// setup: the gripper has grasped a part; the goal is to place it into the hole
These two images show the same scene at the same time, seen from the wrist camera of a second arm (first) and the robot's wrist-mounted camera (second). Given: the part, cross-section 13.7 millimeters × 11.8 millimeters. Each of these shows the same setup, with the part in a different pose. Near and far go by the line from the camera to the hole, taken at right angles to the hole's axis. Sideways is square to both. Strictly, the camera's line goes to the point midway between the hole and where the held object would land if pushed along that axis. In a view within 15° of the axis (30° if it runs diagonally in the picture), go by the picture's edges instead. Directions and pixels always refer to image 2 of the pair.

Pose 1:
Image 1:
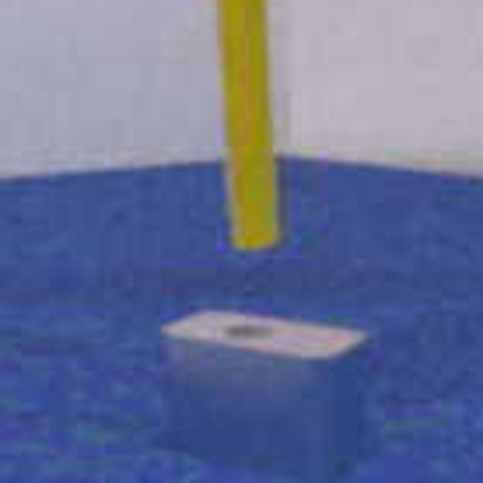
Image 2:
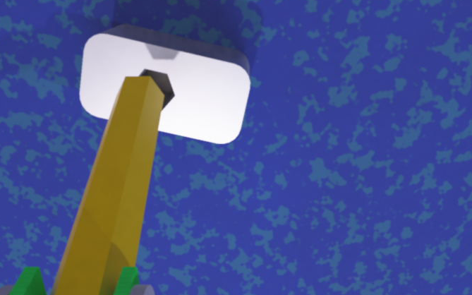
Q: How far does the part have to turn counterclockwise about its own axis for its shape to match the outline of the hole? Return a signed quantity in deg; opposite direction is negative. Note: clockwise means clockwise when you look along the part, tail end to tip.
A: -12.8
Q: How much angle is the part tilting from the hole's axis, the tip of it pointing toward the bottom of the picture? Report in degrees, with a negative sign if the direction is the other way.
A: -14.2
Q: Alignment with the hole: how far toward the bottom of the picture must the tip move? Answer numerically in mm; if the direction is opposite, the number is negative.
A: 4
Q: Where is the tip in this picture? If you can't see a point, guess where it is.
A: (140, 94)
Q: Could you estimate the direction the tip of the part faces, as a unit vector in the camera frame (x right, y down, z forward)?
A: [-0.04, -0.62, 0.78]

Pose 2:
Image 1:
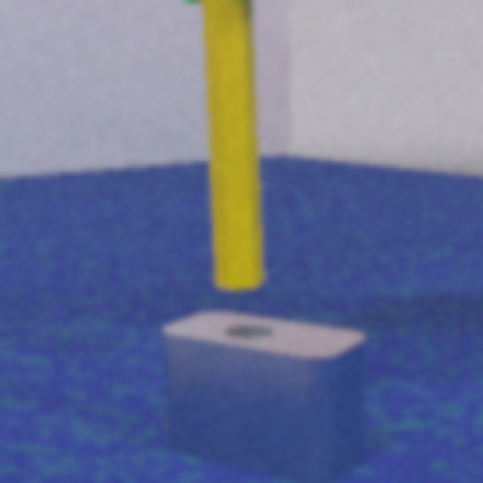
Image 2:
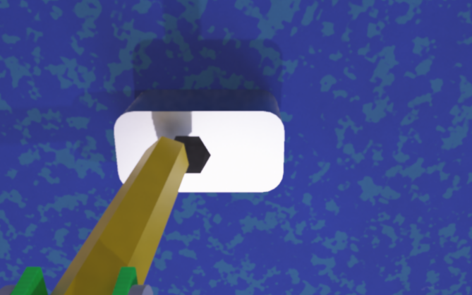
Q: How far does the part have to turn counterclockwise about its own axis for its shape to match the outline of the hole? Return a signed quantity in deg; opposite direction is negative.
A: 19.7
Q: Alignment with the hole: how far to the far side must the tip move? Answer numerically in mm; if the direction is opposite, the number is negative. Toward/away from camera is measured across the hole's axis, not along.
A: 1
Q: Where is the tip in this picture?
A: (167, 156)
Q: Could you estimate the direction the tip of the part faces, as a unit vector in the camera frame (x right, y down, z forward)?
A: [0.03, -0.41, 0.91]
